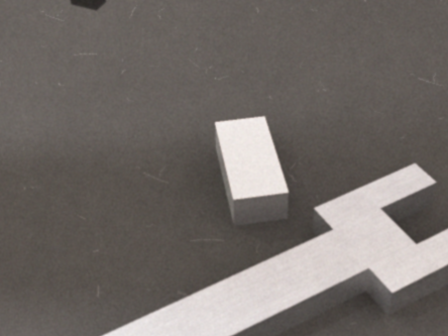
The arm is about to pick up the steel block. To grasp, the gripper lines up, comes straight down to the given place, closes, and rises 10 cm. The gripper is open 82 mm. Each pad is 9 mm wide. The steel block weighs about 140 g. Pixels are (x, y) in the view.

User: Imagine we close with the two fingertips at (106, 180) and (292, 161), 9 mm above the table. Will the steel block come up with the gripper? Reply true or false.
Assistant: true
